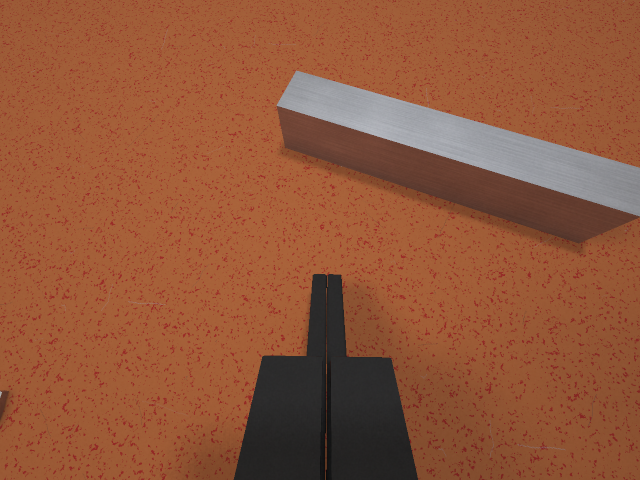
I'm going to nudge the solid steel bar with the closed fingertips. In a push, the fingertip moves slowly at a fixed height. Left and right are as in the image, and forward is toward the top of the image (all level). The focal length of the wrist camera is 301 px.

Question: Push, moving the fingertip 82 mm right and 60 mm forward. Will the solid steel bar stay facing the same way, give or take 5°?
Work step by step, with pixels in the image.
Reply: The push goes from [326, 295] to [495, 169].
In the image, it goes mostly right.
The center of mass is at [437, 156]. Projected to the push's height, it's at [432, 163].
The push's line passes below the center of mass.
Pushing right, below the center of mass, turns it counterclockwise.
Answer: No

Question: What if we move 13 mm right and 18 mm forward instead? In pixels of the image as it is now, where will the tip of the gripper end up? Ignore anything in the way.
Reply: [357, 254]
